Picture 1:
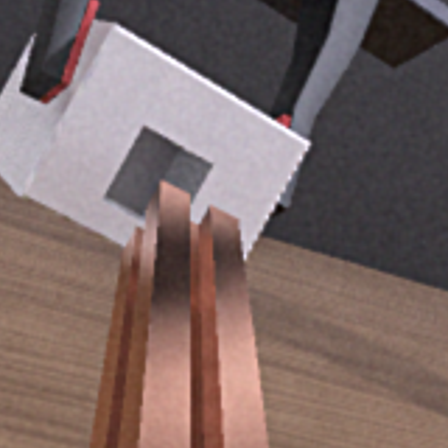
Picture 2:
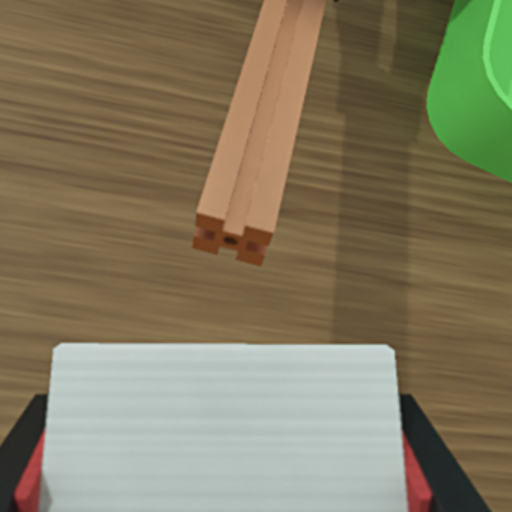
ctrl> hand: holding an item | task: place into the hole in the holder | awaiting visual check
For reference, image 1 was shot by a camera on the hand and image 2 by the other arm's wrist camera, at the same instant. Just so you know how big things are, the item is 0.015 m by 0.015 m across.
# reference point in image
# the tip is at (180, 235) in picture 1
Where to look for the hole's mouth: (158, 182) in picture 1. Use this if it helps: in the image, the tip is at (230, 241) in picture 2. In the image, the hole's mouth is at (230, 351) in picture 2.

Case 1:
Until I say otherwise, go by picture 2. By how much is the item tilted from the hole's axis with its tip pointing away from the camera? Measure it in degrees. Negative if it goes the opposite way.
-16

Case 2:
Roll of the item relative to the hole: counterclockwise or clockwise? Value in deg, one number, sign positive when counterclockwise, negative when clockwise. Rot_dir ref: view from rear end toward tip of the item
5

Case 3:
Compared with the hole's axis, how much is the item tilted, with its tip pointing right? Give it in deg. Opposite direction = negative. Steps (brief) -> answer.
Tip at (230, 241)
50 mm back along its center line: (277, 68)
If it were straight, that would be at (230, 25)
The difference has a component of 48.7 px right
At about 4.24 px/mm, that's 48.7 / 4.24 = 11.5 mm
Its rear end leans asin(11.5 / 50) = 13° that way, so its tip points left
Final answer: -13

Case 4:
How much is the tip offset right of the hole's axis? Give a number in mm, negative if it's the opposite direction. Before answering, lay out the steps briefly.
Tip at (230, 241), hole at (230, 351)
Gap along the axis ≈ 21.4 mm
Pushed straight in, it lands at (230, 352)
Its miss has a component of 0.4 px left
Scale that way ≈ 5.5 px/mm
Offset = 0.4 / 5.5 = 0.1 mm
Final answer: -0.1

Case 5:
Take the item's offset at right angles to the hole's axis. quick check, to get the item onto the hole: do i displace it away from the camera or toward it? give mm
toward the camera, 5.8 mm

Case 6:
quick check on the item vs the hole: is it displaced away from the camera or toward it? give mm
away from the camera, 5.8 mm
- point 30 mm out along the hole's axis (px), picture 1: (213, 217)
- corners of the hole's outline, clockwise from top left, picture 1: (143, 124), (213, 164), (172, 238), (101, 200)
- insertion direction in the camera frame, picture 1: [-0.31, -0.21, 0.93]
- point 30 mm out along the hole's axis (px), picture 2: (230, 190)
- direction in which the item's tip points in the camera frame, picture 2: [-0.24, 0.81, -0.53]
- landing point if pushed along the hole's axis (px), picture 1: (143, 208)
